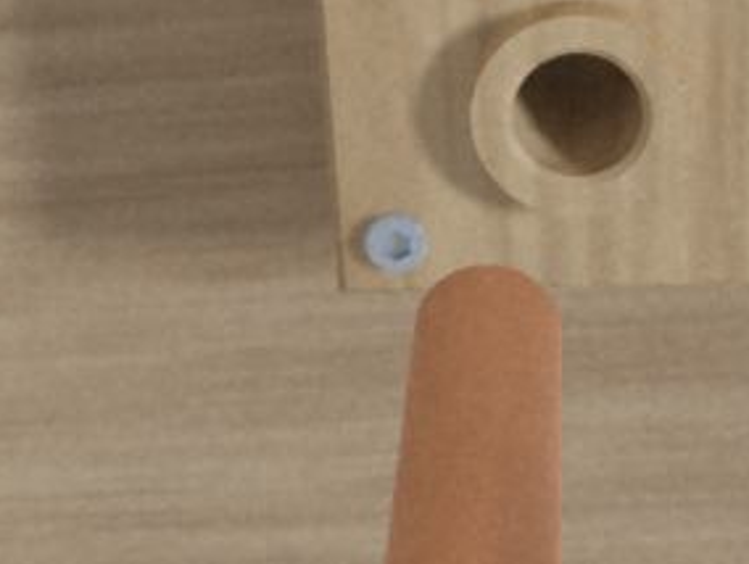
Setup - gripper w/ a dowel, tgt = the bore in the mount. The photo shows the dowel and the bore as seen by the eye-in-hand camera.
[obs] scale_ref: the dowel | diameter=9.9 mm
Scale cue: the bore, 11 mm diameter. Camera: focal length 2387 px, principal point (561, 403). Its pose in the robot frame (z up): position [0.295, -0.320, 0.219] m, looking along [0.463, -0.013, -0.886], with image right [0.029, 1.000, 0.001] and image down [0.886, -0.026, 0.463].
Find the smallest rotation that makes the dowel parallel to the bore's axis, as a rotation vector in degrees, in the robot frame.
[0, 0, 0]
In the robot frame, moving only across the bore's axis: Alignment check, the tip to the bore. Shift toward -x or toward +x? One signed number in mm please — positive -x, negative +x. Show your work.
Move to the right ≈ 6.3 mm, along [0.05, 1.00, 0.00]
Move further from the camera ≈ 0.2 mm, along [1.00, -0.05, 0.00]
x: 6.3 × 0.05 + 0.2 × 1.0 = 0.5 mm
Final answer: -0.5
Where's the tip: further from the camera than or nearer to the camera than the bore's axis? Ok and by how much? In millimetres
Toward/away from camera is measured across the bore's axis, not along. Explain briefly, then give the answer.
Tip at (488, 326), bore at (577, 118)
Gap along the axis ≈ 40.3 mm
Pushed straight in, it lands at (501, 114)
Its miss has a component of 1.9 px nearer to the camera
Scale that way ≈ 11.38 px/mm
Offset = 1.9 / 11.38 = 0.2 mm
Final answer: nearer, 0.2 mm
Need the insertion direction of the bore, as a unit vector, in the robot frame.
[0.00, 0.00, -1.00]
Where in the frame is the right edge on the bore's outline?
(643, 120)
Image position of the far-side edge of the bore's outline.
(575, 180)
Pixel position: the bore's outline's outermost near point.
(579, 55)
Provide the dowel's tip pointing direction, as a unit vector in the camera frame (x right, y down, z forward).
[0.00, -0.46, 0.89]
